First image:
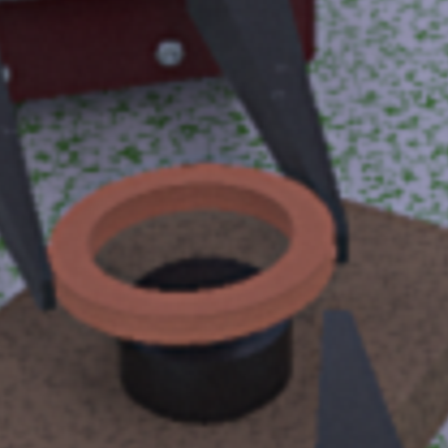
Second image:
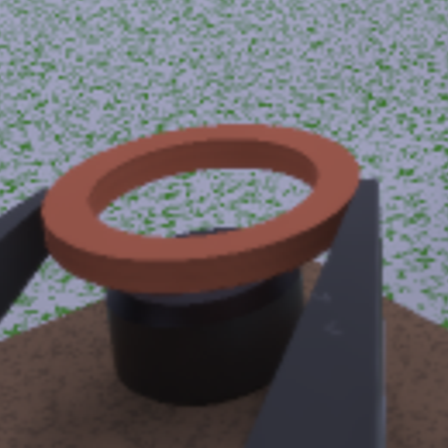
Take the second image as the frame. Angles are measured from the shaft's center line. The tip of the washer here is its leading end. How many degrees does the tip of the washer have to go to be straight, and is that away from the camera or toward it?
2°, toward the camera
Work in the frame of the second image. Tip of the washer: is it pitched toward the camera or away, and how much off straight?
Away, 2°
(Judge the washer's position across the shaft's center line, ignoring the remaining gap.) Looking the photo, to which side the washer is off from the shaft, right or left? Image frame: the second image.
Right
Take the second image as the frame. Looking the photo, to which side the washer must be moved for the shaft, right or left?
Left
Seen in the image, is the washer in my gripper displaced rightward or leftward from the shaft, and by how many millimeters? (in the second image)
Rightward, 1 mm
